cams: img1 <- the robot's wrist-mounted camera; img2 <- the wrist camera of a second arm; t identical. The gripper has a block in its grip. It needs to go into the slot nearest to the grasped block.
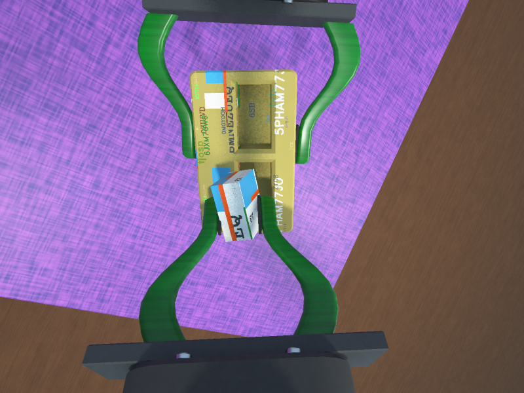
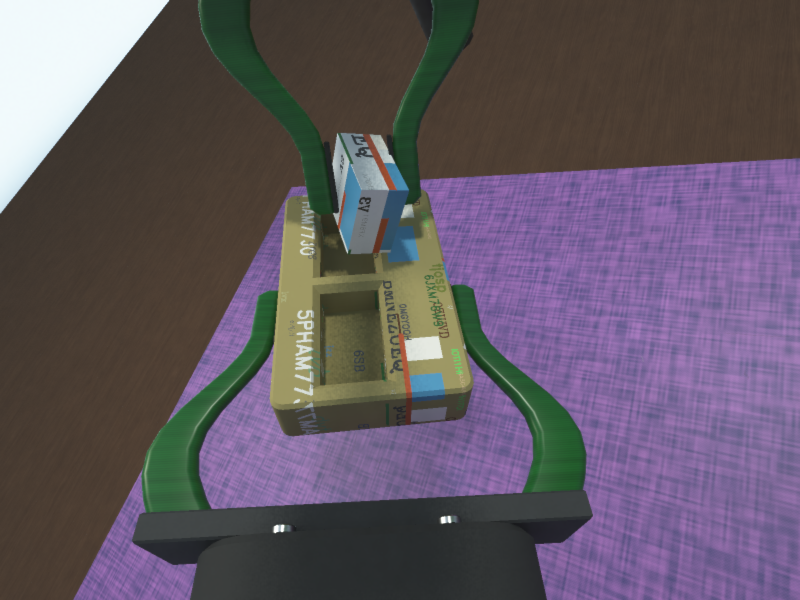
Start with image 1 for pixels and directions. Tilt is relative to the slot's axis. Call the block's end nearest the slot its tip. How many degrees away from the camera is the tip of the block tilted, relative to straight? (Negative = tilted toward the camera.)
-2°

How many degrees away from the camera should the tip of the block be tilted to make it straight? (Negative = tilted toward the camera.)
2°

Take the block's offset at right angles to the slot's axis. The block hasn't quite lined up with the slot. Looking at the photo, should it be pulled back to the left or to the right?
It should be pulled back to the right.

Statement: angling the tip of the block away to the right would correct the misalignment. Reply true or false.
false

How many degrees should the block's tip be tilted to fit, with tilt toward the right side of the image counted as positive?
-13°

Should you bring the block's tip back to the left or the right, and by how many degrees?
The left, 13°

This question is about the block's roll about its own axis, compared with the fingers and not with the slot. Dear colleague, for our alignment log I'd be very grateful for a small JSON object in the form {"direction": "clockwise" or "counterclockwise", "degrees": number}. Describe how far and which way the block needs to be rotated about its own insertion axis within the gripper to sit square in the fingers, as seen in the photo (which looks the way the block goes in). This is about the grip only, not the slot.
{"direction": "clockwise", "degrees": 12}

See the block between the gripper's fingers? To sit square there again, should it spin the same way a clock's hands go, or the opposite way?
It should spin the same way as a clock's hands, by 12°.

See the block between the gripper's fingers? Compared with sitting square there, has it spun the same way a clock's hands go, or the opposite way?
It has spun the opposite way to a clock's hands, by 12°.

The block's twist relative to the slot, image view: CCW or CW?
CCW

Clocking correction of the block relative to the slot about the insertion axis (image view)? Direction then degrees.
CW 12 deg

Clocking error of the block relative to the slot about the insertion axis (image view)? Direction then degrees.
CCW 12 deg

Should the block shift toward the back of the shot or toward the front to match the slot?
Toward the front

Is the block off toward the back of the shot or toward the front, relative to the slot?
Toward the back

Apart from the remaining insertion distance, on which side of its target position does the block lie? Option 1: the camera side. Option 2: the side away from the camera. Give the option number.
2
